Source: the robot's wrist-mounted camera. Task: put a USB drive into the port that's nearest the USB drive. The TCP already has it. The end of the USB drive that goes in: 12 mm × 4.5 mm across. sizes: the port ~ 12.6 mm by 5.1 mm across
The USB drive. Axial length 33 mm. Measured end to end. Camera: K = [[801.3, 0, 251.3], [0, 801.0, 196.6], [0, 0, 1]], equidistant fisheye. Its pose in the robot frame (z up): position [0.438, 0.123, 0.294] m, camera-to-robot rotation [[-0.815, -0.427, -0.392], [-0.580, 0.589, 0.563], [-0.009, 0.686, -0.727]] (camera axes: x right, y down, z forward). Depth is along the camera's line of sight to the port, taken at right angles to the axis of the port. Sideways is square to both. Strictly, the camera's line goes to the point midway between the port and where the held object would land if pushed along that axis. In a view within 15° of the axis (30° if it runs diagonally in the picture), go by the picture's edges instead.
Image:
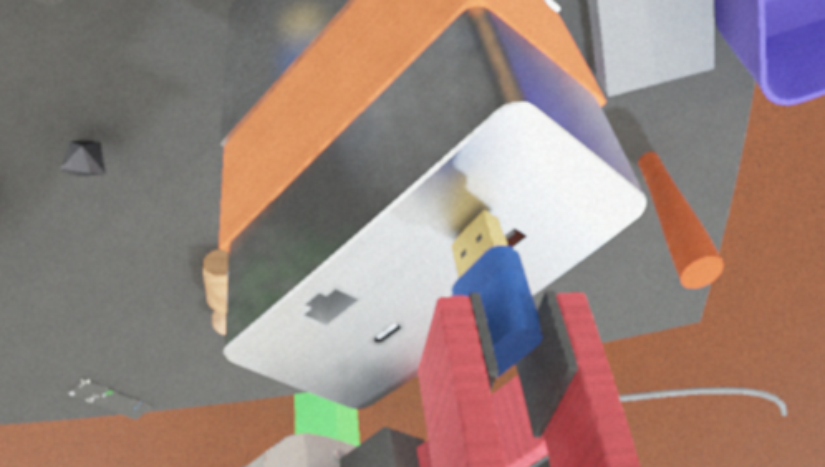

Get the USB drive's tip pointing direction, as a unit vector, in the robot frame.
[-0.02, 0.02, -1.00]

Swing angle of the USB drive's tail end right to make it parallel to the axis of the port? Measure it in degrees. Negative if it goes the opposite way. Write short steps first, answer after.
Tip at [474, 230]
30 mm back along its center line: [501, 340]
If it were straight, that would be at [501, 343]
The difference has a component of 1.0 px right
At about 5.19 px/mm, that's 1.0 / 5.19 = 0.2 mm
Its tail end leans asin(0.2 / 30) = 0° that way
Answer: 0

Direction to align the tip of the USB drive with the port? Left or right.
right

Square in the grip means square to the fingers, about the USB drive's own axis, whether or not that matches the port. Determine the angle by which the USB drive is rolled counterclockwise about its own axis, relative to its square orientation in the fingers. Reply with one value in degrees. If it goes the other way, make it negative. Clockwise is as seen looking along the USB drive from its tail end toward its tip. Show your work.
Across its tip, its midline runs from [457, 248] to [491, 213]
Square in the fingers, that would run from [469, 250] to [479, 210]
So it's rolled about 28° clockwise
Answer: -28

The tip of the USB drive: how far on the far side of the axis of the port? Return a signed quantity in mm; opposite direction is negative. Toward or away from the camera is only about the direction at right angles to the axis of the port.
-9.4

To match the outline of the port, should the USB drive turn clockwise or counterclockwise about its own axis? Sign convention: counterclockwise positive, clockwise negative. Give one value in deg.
-7

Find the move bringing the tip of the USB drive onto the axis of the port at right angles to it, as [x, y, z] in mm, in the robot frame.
[-10.6, 0.9, 0.0]

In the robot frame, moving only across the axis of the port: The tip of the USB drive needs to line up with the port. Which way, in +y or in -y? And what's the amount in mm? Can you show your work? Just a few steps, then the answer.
Move right ≈ 4.9 mm, along [-0.53, -0.85, 0.00]
Move away from the camera ≈ 9.4 mm, along [-0.85, 0.53, 0.00]
y: 4.9 × -0.85 + 9.4 × 0.53 = 0.8 mm
Answer: 0.8 mm +y

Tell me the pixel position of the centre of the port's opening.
[501, 247]

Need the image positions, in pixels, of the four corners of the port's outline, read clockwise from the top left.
[473, 258], [514, 226], [529, 236], [488, 267]

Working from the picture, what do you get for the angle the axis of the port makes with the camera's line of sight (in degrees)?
49

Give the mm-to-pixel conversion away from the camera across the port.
2.9

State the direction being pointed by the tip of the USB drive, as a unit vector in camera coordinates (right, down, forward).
[0.01, -0.67, 0.74]

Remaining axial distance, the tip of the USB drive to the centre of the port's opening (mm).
1.5 mm

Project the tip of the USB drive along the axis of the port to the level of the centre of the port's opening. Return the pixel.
[473, 225]
